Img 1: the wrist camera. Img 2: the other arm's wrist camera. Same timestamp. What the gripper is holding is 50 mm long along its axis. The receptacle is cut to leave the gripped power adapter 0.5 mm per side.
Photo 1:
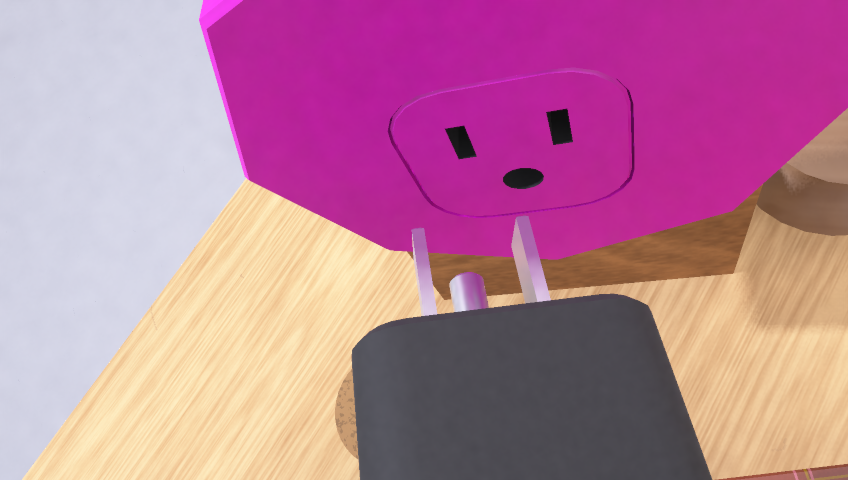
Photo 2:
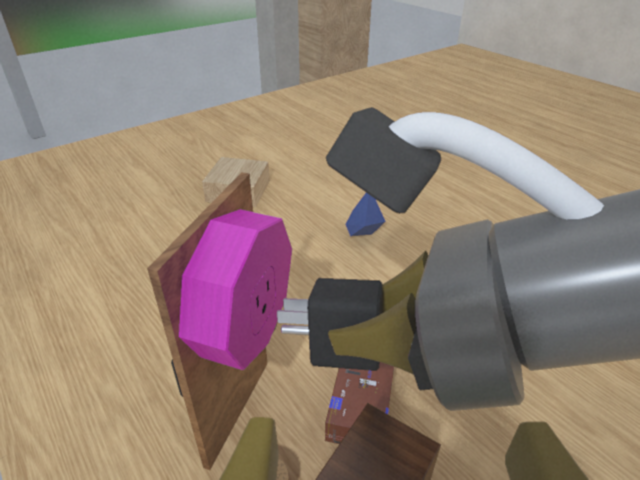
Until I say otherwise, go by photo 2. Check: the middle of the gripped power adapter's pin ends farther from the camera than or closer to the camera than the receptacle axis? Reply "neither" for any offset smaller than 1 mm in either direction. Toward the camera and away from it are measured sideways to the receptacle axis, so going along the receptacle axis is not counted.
Closer

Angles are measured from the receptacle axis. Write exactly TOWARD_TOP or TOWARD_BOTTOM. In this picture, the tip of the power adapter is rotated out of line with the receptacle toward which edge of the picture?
TOWARD_BOTTOM

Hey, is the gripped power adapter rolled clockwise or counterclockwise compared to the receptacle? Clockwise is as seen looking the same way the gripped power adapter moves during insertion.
Clockwise

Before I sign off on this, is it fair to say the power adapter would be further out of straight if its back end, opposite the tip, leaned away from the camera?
Yes

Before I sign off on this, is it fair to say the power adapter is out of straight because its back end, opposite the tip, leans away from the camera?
Yes
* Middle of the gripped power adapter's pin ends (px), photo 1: [467, 256]
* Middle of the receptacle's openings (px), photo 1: [516, 156]
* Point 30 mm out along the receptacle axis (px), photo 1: [528, 378]
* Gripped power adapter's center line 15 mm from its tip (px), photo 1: [487, 362]
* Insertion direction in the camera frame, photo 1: [0.02, -0.90, 0.43]
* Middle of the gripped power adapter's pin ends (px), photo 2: [281, 319]
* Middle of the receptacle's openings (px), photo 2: [263, 300]
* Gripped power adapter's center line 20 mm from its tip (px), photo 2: [319, 321]
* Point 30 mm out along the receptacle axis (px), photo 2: [317, 314]
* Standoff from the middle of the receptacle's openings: 13.1 mm
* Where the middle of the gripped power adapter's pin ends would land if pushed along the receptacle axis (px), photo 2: [257, 312]
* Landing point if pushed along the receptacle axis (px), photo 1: [465, 171]
